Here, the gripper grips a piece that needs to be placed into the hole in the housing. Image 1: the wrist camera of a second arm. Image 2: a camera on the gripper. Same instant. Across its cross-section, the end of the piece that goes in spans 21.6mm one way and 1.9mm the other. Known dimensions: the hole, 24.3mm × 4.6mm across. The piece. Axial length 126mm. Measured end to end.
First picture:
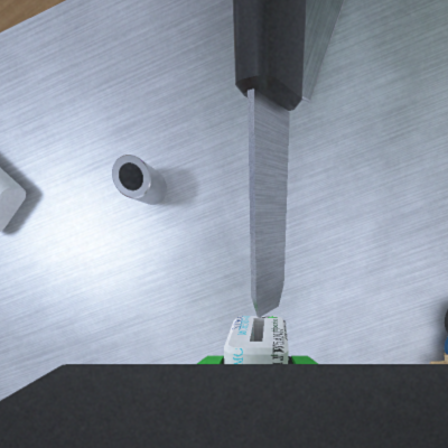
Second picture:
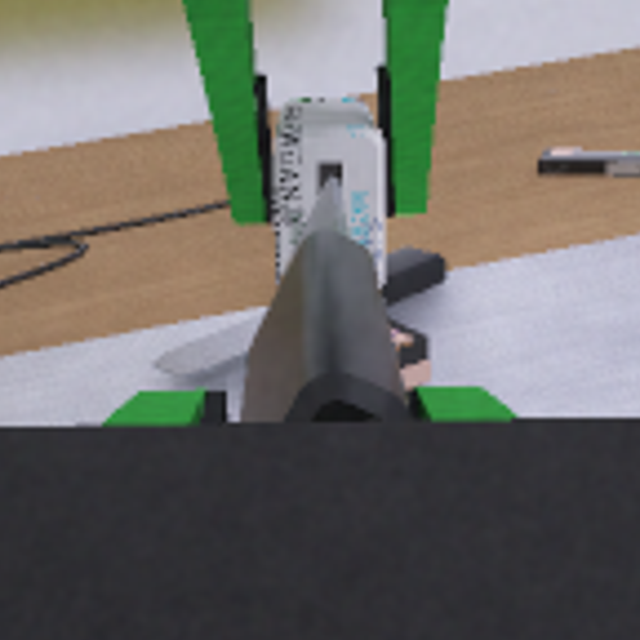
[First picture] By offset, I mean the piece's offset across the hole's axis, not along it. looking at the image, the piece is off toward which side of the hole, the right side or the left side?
the right side
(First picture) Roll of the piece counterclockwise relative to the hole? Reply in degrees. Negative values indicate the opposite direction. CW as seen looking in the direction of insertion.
-27
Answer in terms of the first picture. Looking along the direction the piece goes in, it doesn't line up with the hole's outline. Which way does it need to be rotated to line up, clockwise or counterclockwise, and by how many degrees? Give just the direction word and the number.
counterclockwise 27
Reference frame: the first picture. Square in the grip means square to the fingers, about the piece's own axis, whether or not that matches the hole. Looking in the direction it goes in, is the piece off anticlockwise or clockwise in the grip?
clockwise
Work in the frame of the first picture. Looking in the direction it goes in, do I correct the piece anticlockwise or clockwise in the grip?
anticlockwise
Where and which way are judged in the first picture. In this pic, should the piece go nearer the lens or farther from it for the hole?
Farther
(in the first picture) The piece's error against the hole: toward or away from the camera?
Toward
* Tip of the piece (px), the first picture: (268,311)
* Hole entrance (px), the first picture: (257,328)
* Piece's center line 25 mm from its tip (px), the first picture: (269,239)
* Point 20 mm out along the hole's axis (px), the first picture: (257,277)
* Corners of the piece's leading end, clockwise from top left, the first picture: (257,317), (276,305), (278,306), (259,317)
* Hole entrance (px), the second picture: (330,222)
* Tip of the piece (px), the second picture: (309,220)
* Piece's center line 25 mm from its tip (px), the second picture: (310,249)
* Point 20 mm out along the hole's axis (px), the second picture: (332,244)
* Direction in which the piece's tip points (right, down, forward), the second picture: [-0.01, -0.34, 0.94]
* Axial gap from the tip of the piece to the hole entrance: 7.8 mm
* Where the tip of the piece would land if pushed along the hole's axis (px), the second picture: (309,212)
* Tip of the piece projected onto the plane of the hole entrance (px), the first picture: (268,331)
